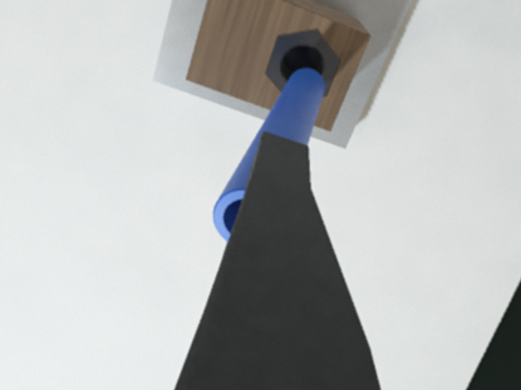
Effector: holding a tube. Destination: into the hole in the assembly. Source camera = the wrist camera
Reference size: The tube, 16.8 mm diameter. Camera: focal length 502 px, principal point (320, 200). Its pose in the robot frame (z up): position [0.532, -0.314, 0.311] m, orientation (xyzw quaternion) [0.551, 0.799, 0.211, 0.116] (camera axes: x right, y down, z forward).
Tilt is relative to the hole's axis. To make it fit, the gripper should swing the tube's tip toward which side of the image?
Left
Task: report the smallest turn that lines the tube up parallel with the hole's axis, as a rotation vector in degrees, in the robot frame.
[-7, -2, 0]
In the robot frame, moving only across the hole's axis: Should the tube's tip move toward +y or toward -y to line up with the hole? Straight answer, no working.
-y
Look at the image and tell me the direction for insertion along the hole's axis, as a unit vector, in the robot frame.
[0.00, 0.00, -1.00]
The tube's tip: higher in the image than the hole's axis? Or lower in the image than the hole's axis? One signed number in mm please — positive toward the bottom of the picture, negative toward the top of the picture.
+6.3
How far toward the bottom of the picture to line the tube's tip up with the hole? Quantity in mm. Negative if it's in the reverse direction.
-6.3
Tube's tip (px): (306, 86)
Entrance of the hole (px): (302, 67)
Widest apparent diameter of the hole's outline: 42 px
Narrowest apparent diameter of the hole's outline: 42 px
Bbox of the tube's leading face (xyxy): [288, 68, 324, 105]
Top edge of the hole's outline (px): (302, 45)
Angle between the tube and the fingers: 6 degrees
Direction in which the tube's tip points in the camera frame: [0.09, -0.45, 0.89]
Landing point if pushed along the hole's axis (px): (305, 80)
